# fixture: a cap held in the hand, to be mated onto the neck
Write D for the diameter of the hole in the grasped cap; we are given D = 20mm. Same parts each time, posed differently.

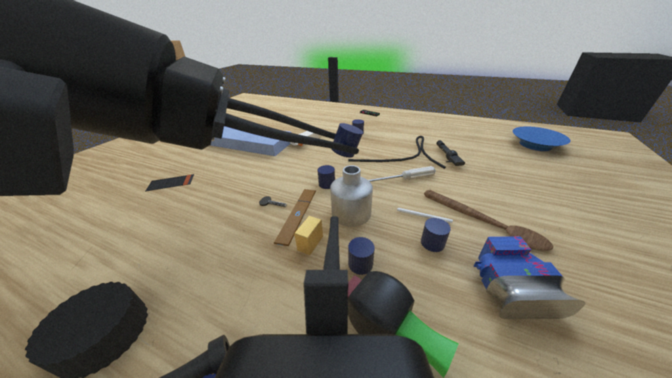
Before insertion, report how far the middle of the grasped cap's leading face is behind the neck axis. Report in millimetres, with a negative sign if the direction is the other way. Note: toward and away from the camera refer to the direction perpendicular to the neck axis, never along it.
-7.0
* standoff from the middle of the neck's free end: 25.0 mm

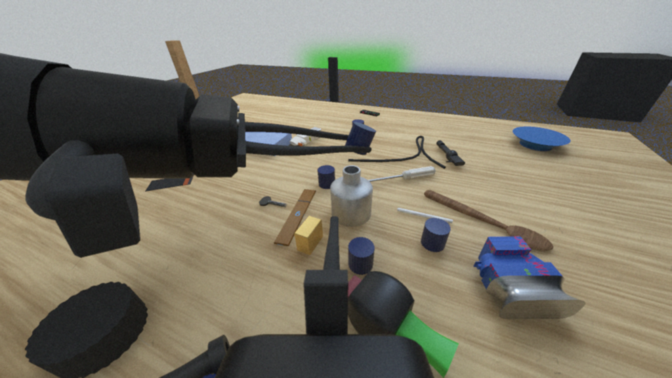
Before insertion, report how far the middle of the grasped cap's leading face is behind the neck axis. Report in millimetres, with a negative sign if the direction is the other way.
2.3
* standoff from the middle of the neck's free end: 22.5 mm

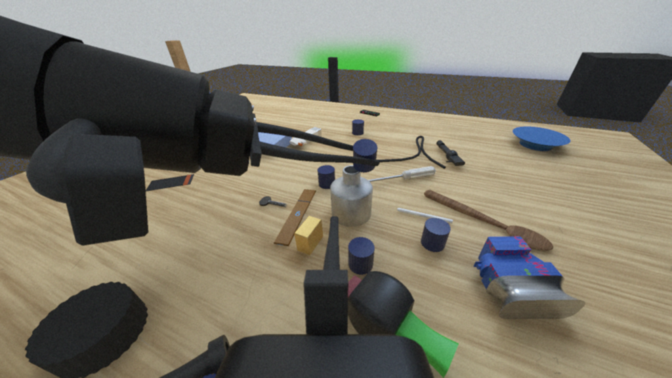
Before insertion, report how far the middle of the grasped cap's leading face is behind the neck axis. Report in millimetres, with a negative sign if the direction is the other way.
3.0
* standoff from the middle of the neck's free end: 5.3 mm

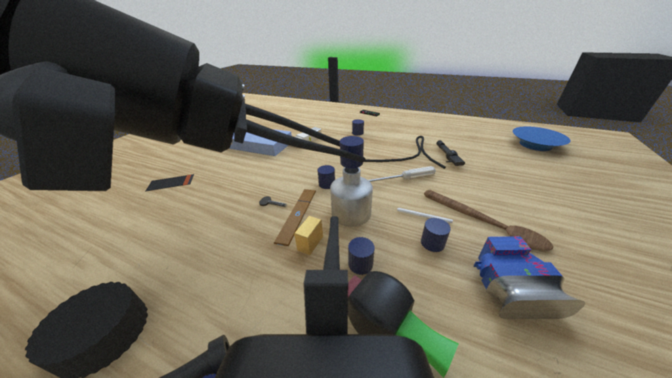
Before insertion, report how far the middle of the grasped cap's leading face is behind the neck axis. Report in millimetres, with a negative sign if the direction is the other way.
0.0
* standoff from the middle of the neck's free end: 8.5 mm

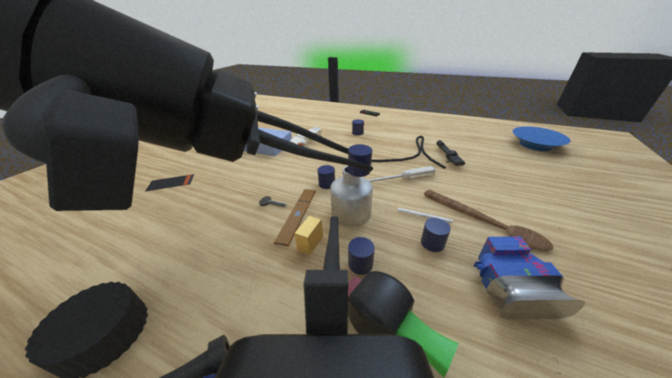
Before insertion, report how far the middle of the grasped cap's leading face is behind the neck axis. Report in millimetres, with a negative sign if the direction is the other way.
-3.0
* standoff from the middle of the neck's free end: 0.6 mm
